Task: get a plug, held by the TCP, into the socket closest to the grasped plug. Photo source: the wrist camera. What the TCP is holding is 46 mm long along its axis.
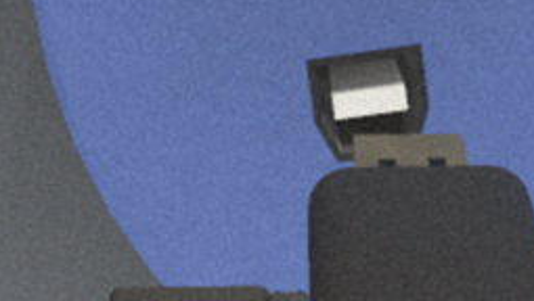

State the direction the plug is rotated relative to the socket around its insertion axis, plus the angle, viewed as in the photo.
clockwise, 7°
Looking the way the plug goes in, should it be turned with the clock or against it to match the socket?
Against it
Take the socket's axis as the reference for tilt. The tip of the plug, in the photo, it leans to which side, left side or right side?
right
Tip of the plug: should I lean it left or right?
Left.
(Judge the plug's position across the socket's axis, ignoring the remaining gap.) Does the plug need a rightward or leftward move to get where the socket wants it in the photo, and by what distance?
Leftward, 1.0 mm
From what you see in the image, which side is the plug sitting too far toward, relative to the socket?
The right
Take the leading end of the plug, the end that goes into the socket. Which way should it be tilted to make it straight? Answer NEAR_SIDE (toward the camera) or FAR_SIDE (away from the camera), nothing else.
FAR_SIDE
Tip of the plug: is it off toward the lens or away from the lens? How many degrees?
Toward the lens, 6°
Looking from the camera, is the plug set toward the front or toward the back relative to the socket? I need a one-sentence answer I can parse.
It is set toward the back.
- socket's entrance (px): (370, 104)
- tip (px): (407, 179)
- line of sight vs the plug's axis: 24 deg
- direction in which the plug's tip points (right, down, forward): [-0.01, -0.19, 0.98]
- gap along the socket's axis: 20.9 mm
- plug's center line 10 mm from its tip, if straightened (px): (421, 222)
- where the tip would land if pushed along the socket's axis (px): (383, 107)
